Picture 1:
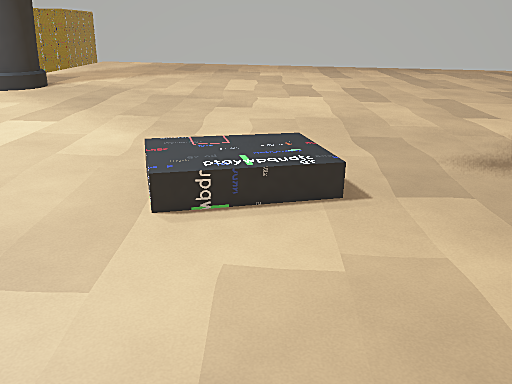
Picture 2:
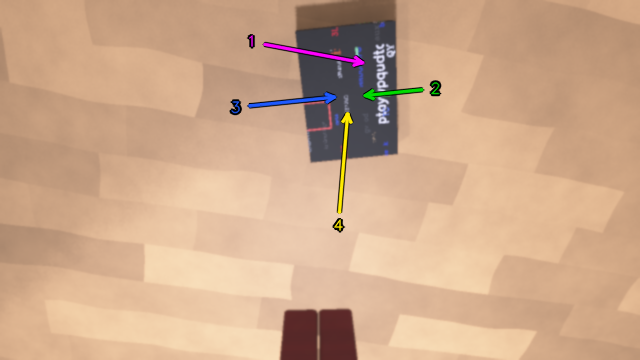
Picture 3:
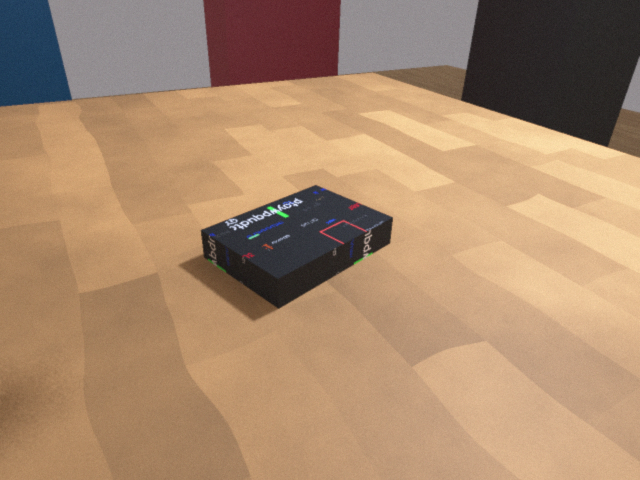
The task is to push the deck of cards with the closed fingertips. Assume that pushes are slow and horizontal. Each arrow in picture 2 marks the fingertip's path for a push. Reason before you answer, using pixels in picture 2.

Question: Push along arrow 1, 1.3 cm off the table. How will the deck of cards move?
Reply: Center of mass: (348, 94)
Path: (264, 44) to (362, 62)
Looking along the push, its line passes 2.3 cm left of the center of mass.
Pushing on the left turns it clockwise.
Answer: It slides, and turns clockwise by about 35° (seen from above).
